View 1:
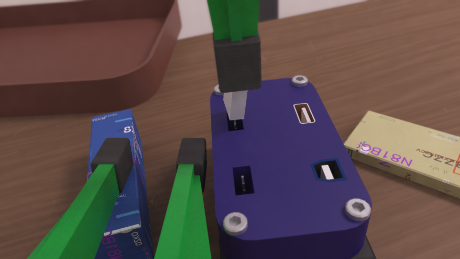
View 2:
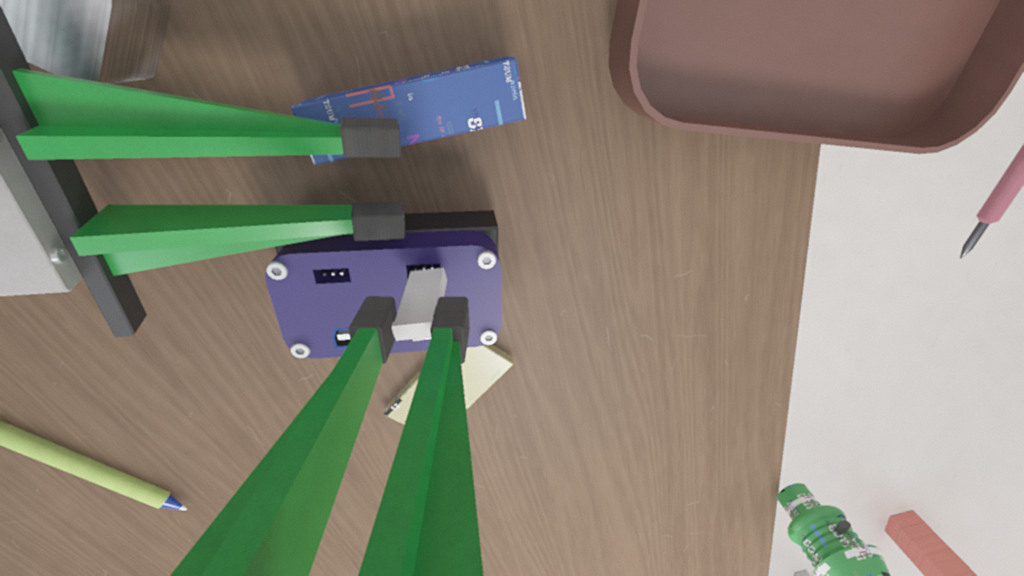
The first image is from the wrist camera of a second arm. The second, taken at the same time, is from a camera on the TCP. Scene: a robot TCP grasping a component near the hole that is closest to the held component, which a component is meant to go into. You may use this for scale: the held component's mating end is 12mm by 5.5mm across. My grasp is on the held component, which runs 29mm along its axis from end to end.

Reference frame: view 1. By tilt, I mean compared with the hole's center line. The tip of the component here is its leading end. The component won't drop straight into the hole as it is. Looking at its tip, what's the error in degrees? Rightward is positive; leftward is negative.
-8.3°

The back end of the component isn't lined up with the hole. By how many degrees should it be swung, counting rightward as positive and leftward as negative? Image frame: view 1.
-8.3°

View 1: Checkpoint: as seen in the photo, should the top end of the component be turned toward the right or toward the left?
left

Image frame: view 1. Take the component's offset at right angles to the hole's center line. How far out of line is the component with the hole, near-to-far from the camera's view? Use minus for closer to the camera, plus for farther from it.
+2.1 mm

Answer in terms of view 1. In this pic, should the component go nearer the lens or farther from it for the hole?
Nearer

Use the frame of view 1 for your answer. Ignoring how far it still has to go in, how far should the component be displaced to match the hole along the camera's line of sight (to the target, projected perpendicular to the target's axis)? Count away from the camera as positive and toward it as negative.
-2.1 mm

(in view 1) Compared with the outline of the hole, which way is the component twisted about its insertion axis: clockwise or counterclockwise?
It's twisted counterclockwise.

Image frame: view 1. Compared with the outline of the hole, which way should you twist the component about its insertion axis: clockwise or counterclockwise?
Twist it clockwise.

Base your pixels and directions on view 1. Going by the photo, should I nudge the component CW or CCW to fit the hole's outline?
Nudge it 8.5° CW.

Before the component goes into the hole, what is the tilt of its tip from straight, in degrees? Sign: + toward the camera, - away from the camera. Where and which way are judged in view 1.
-7.1°

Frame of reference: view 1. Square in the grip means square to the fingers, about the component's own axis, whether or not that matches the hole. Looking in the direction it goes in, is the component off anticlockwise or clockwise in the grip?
anticlockwise
